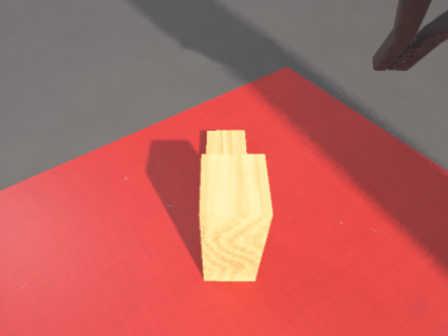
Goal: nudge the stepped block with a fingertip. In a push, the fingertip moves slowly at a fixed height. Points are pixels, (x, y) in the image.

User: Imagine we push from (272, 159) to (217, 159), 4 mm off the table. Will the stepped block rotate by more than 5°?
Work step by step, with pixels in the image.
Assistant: In the image, it goes mostly left.
The center of mass is at (229, 208). Projected to the push's height, it's at (228, 228).
The push's line passes above the center of mass.
Pushing left, above the center of mass, turns it counterclockwise.
Answer: Yes.
